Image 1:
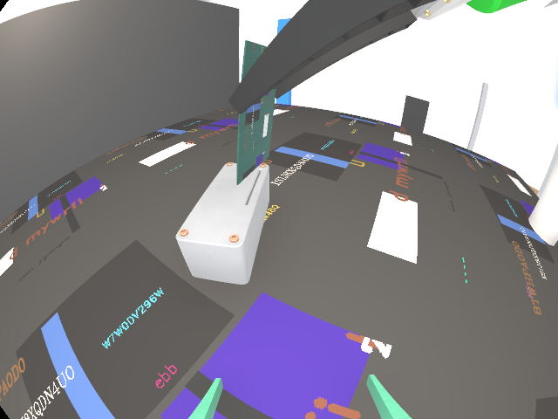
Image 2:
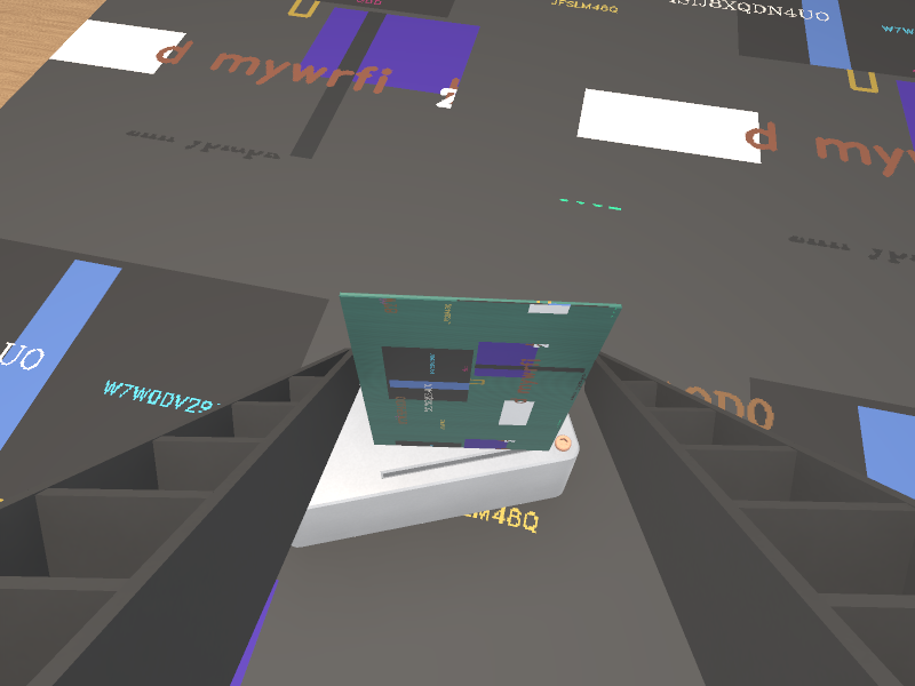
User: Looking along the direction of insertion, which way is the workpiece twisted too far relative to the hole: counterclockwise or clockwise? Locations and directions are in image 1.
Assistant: clockwise
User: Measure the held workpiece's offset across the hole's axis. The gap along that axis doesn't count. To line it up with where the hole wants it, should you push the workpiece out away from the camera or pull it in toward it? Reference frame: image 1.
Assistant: Push out
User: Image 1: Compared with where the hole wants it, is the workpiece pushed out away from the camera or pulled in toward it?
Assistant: Pulled in
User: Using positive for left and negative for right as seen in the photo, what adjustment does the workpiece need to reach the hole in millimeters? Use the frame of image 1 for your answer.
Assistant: +1.1 mm
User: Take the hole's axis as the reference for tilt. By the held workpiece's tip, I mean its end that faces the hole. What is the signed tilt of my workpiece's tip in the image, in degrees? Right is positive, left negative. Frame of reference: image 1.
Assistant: -6°
